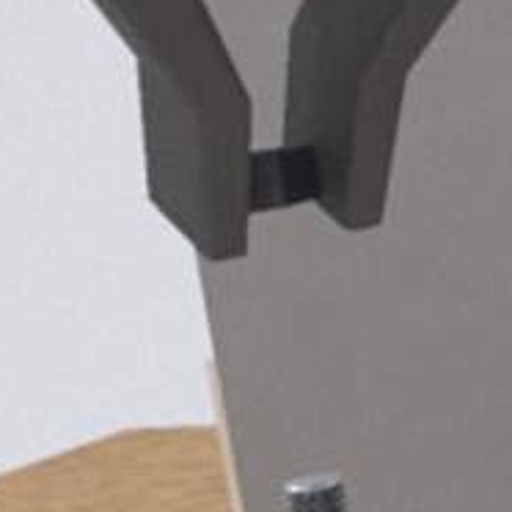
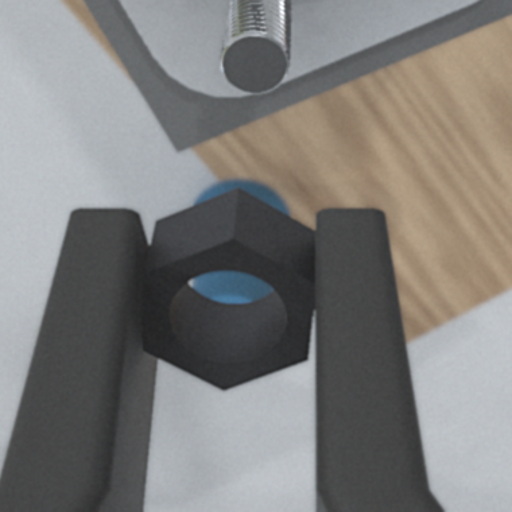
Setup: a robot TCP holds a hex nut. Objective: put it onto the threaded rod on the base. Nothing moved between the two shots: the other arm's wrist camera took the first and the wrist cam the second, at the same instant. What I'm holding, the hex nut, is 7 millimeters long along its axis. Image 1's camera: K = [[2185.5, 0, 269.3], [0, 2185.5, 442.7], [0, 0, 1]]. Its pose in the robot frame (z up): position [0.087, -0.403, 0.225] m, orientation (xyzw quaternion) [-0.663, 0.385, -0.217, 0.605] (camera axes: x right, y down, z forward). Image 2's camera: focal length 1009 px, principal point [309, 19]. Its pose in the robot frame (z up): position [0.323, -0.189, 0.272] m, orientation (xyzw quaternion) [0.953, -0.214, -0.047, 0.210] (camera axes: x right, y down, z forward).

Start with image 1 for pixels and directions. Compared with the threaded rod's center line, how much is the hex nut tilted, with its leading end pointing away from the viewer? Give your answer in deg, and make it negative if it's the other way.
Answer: 0
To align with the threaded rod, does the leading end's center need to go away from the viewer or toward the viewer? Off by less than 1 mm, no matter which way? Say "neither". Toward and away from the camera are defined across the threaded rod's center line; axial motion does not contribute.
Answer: neither
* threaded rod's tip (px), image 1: [312, 480]
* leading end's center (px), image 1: [263, 208]
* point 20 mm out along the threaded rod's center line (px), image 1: [284, 324]
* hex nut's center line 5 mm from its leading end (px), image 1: [256, 167]
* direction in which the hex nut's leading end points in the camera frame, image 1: [0.17, 0.97, 0.18]
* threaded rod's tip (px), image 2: [254, 64]
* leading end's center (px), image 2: [233, 260]
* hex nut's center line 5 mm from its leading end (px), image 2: [229, 302]
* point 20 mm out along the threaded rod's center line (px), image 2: [244, 162]
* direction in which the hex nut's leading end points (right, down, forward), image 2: [0.00, -0.42, 0.91]
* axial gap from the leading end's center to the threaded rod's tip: 34.5 mm
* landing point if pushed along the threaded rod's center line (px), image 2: [254, 65]
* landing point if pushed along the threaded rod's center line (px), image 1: [312, 480]
